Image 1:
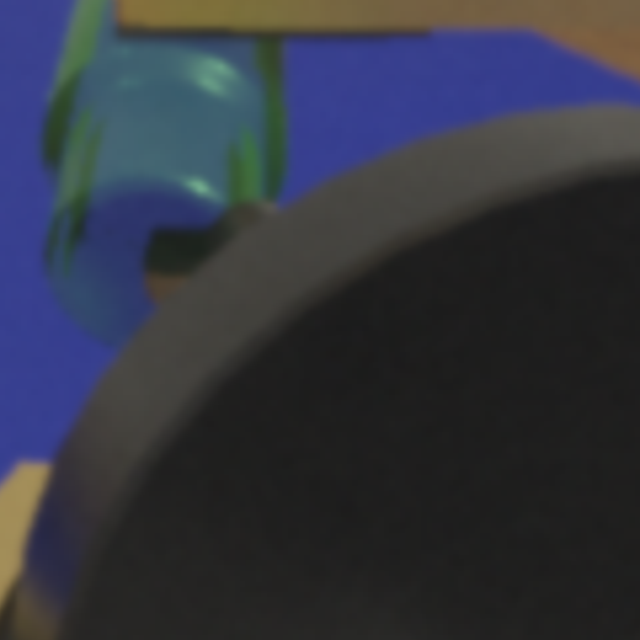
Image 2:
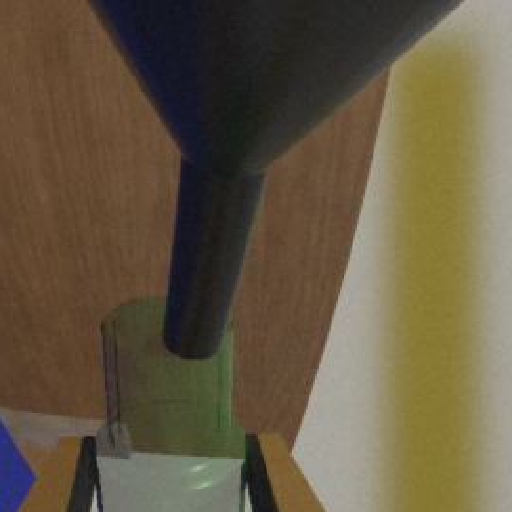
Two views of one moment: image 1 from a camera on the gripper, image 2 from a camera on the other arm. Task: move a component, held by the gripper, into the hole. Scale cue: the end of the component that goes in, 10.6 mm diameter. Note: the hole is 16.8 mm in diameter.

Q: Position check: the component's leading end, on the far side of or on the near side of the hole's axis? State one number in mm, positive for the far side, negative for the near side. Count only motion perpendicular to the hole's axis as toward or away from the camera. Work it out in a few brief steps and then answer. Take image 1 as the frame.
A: Image 1: tip at (251, 241), hole at (151, 268)
Image 2: tip at (192, 339), hole at (166, 321)
Let g be the gap along the axis, d the offset away from image 1's camera, and s the offset to the right in image 1
s ≈ 9.0 mm
In image 1 it looks -3.7 mm out along the axis: 0.5 g + 0.87 d - 0.05 s = -3.7
In image 2 it looks -2.7 mm out along the axis: 0.89 g + 0.07 d - 0.45 s = -2.7
Solving: g = 1.9 mm, d = -4.8 mm
=> -4.8
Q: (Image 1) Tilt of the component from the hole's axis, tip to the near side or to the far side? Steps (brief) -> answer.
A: Tip at (251, 241)
50 mm back along its center line: (443, 473)
If it were straight, that would be at (254, 577)
The difference has a component of 92.5 px to the near side
At about 11.16 px/mm, that's 92.5 / 11.16 = 8.3 mm
Its tail end leans asin(8.3 / 50) = 10° that way, so its tip points to the far side
=> Far side
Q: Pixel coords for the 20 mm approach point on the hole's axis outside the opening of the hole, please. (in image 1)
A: (140, 381)
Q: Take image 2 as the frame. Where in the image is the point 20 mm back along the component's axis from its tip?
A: (213, 225)
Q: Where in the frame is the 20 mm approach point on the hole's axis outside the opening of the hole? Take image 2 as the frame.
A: (164, 200)
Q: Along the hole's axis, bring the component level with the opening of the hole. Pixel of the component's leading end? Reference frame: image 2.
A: (192, 350)
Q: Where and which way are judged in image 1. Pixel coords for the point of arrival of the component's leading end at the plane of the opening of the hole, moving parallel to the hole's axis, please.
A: (251, 231)
